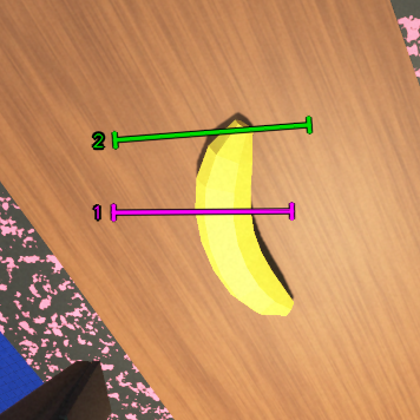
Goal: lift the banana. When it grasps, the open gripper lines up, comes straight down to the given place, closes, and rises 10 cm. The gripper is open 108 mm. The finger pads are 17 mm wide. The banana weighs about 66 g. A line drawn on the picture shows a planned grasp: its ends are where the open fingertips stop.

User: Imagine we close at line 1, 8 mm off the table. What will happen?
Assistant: It's held firmly, and lifts cleanly.
